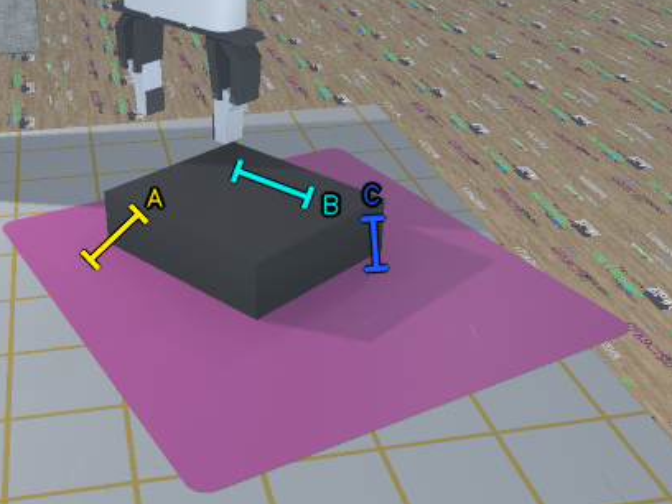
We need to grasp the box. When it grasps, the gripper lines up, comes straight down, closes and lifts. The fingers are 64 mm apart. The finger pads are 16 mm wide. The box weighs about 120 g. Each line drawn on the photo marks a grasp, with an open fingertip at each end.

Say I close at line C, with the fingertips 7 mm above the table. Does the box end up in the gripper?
No.
